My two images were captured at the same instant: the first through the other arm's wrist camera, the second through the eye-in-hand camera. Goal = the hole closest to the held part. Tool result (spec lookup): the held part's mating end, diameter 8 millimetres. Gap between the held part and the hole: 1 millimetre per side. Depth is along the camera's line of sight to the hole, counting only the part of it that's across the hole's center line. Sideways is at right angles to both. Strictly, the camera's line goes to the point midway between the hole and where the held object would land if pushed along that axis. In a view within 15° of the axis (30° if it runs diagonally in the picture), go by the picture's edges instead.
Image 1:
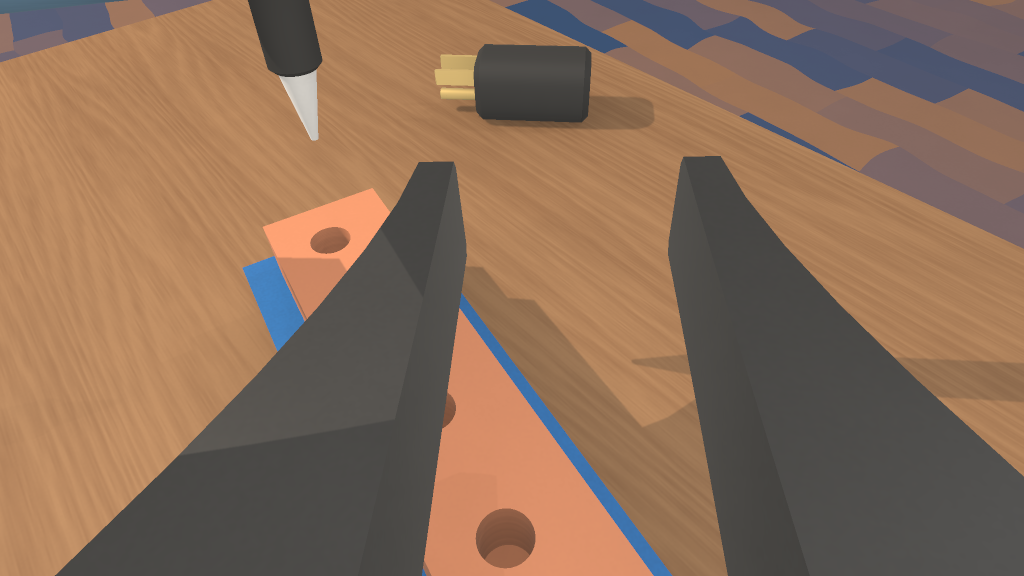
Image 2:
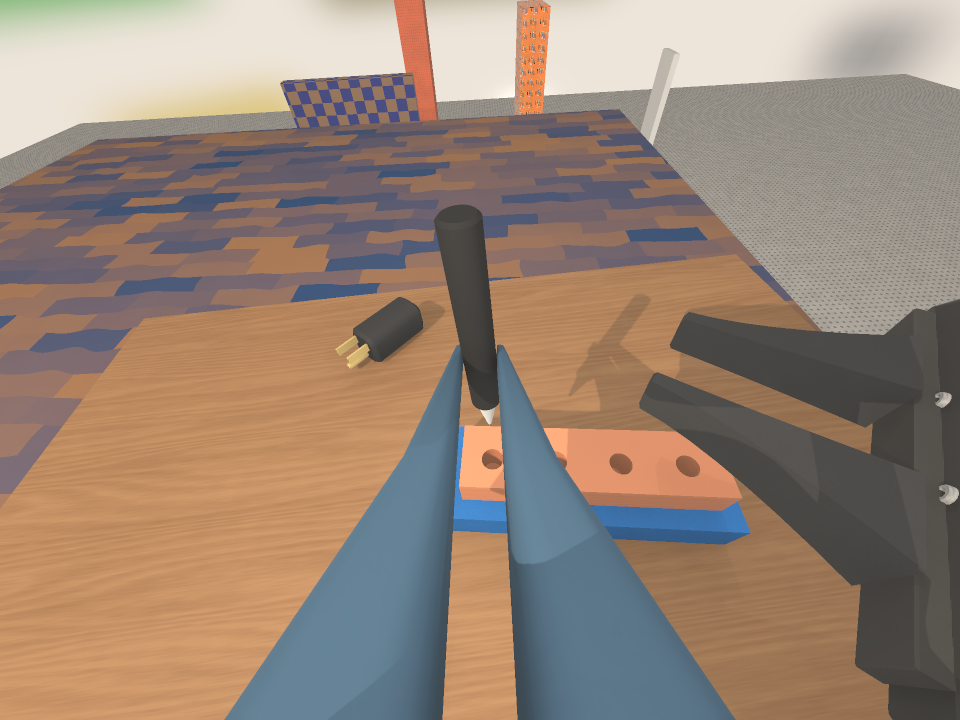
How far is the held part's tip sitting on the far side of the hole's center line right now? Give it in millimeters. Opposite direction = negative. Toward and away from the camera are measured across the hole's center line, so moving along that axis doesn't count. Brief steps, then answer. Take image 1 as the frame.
Image 1: tip at (314, 138), hole at (330, 240)
Image 2: tip at (489, 422), hole at (492, 459)
Let g be the gap along the axis, d the offset away from image 1's camera, and s the offset to the right in image 1
s ≈ 3.3 mm
In image 1 it looks 22.3 mm out along the axis: 0.77 g + 0.64 d - 0.01 s = 22.3
In image 2 it looks -0.5 mm across the axis (right is positive): -0.97 d + 0.23 s = -0.5
Solving: g = 27.9 mm, d = 1.3 mm
=> +1.3
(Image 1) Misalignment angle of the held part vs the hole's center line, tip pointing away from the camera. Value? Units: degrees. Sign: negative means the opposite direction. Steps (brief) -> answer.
If it were straight, the held part would be seen about 59° from end-on
It's seen about 63° from end-on
Its tail end leans 63 - 59 = 4° away from the camera, so its tip points towards the camera
=> -4
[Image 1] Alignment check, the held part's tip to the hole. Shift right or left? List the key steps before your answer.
Tip at (314, 138), hole at (330, 240)
Gap along the axis ≈ 27.9 mm
Pushed straight in, it lands at (342, 233)
Its miss has a component of 13.6 px right
Scale that way ≈ 4.07 px/mm
Offset = 13.6 / 4.07 = 3.3 mm
=> Left
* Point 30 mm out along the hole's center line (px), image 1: (297, 137)
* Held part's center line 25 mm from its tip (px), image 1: (284, 23)
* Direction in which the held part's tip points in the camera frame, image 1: [0.02, 0.74, 0.67]
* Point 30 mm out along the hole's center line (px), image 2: (491, 427)
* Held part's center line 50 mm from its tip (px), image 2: (476, 334)
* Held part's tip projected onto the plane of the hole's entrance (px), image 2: (491, 452)
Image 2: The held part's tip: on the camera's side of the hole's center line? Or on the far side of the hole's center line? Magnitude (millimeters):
Far side, 3.5 mm
